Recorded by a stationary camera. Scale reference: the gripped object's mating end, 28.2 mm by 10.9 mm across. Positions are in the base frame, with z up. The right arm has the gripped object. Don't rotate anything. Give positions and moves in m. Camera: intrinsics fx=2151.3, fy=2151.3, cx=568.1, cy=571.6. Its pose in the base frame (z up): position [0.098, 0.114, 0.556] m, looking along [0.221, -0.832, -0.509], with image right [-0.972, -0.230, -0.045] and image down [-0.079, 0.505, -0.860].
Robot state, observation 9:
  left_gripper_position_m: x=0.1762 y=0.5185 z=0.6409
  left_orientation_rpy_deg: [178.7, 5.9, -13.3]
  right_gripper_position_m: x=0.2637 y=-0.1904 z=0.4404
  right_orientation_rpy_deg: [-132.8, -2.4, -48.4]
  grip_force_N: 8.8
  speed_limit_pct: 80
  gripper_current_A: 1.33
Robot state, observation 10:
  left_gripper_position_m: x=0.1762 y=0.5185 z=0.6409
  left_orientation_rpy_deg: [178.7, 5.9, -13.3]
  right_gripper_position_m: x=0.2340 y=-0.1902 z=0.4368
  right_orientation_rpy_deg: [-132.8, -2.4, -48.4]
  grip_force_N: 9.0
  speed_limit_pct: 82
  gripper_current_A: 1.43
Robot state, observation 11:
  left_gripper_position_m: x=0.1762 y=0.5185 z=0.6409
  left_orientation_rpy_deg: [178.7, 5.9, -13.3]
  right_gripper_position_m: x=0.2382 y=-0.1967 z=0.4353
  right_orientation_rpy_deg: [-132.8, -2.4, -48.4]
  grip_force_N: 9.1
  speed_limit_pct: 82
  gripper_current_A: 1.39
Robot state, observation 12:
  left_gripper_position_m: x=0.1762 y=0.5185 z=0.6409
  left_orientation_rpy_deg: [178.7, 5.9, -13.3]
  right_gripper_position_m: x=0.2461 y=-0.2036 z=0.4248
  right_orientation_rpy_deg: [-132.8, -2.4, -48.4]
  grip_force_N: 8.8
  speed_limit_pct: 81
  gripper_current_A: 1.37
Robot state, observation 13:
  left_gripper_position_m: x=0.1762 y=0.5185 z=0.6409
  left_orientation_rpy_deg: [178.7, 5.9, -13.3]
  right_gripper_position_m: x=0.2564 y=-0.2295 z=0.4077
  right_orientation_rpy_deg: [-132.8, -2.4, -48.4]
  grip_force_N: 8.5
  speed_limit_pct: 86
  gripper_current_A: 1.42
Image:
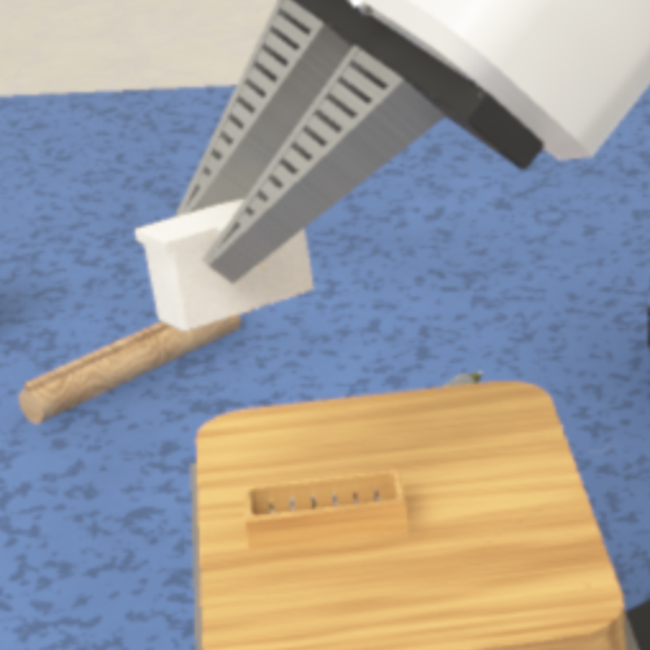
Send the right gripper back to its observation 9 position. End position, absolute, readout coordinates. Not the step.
x=0.2637 y=-0.1904 z=0.4404

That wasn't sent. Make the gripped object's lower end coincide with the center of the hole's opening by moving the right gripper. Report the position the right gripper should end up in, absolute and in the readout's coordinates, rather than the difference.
x=0.2453 y=-0.2338 z=0.3658

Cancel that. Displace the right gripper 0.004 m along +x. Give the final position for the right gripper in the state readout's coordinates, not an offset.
x=0.2604 y=-0.2295 z=0.4077
